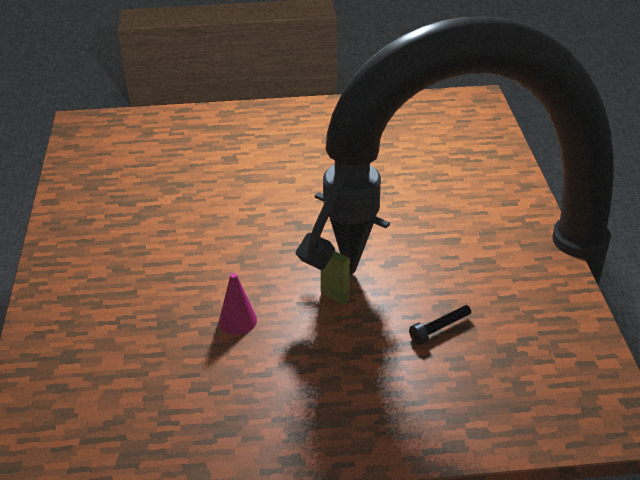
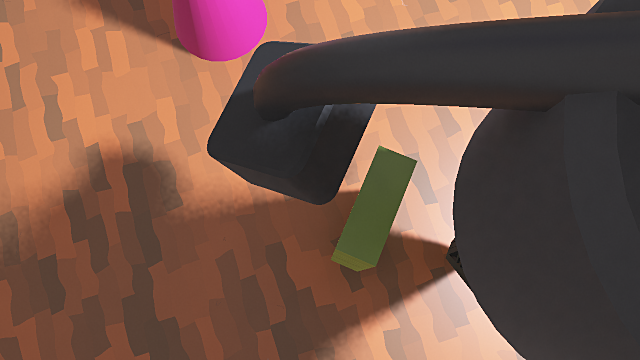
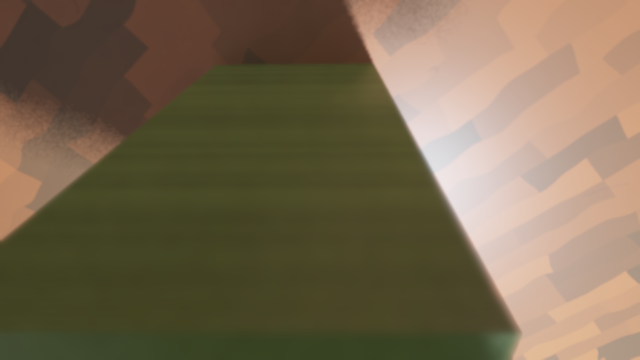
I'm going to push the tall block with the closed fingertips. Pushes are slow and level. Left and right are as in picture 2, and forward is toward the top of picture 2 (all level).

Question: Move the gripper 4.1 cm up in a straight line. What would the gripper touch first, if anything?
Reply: Nothing
